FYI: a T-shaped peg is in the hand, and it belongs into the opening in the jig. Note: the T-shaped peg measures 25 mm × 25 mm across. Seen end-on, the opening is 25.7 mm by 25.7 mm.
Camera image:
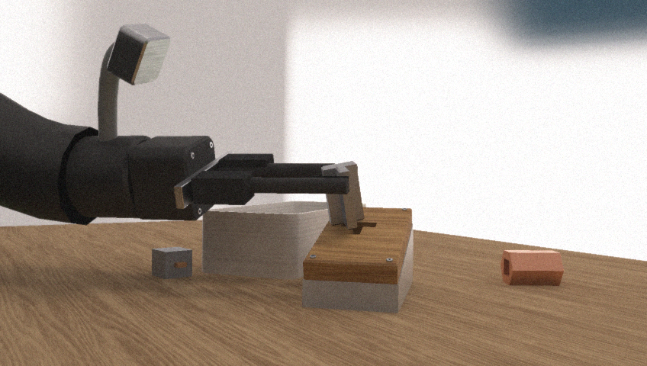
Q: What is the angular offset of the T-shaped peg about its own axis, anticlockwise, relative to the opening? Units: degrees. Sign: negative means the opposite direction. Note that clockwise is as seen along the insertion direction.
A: 22.5

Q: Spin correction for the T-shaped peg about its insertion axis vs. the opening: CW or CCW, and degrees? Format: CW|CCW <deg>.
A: CW 22.5

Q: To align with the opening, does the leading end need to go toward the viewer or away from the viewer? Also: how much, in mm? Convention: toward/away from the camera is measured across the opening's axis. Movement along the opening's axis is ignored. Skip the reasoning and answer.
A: Toward, 2.9 mm

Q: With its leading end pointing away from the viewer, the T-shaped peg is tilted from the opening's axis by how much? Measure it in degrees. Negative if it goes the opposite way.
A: -0.6

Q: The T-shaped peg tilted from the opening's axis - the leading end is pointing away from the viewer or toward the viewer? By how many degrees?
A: Toward, 0.6°

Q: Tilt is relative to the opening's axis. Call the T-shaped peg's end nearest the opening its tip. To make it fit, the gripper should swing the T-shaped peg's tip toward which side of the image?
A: Left

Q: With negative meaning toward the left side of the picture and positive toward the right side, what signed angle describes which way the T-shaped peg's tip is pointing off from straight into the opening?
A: +6.1°

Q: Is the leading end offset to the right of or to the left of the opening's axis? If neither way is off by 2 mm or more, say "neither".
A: Left

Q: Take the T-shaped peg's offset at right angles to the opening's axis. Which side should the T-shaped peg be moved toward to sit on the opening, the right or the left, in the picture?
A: right

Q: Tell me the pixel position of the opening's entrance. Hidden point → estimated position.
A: (357, 228)

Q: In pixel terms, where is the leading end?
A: (349, 224)

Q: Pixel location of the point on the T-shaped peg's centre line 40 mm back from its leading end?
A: (341, 172)

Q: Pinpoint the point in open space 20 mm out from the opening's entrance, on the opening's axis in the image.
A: (356, 202)

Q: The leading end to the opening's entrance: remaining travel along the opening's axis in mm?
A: 1.9 mm

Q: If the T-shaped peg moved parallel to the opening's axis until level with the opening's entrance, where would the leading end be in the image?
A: (349, 227)

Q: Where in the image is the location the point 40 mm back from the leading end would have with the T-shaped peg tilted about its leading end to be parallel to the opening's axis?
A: (347, 172)
